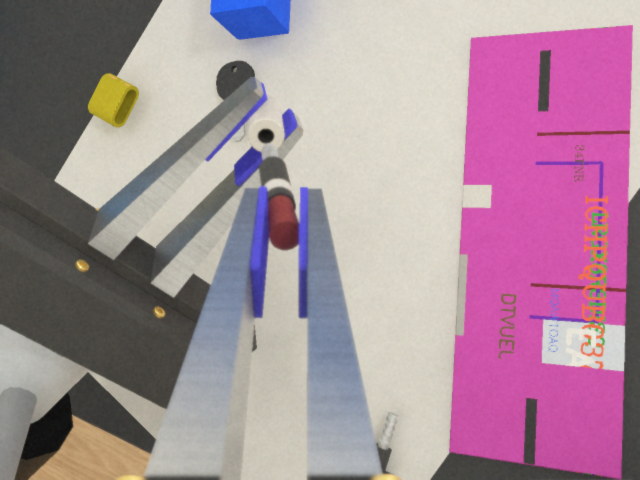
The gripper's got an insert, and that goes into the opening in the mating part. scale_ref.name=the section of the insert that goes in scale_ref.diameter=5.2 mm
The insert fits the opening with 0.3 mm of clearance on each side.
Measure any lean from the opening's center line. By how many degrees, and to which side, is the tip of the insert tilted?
2° to the left
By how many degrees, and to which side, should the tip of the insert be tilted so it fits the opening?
2° to the right
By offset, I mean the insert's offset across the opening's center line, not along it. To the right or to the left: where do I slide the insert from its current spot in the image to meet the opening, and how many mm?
To the left, 1 mm
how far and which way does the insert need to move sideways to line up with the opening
1 mm left
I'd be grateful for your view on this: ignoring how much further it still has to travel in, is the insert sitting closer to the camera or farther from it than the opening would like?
farther
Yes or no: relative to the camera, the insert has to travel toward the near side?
Yes
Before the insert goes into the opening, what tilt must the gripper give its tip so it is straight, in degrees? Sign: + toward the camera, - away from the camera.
+4°
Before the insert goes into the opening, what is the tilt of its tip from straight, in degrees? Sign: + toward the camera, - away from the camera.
-4°
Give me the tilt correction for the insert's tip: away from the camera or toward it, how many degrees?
Toward the camera, 4°
